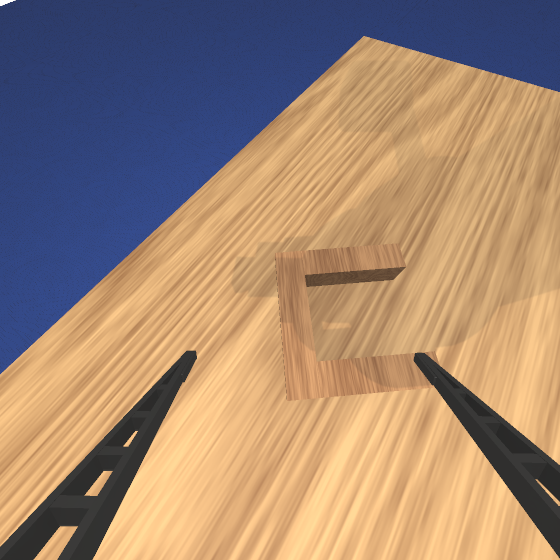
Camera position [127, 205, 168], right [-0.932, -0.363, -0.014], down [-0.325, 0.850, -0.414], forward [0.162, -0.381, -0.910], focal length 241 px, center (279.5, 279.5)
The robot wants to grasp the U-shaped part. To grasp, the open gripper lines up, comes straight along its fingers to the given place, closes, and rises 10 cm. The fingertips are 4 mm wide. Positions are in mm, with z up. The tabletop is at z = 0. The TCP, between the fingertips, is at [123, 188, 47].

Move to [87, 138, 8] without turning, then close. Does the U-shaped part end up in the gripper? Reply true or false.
false

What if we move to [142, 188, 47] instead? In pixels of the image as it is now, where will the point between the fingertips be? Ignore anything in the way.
[268, 341]

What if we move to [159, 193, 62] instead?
[227, 332]

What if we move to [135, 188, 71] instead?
[280, 335]

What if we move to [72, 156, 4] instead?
[388, 346]
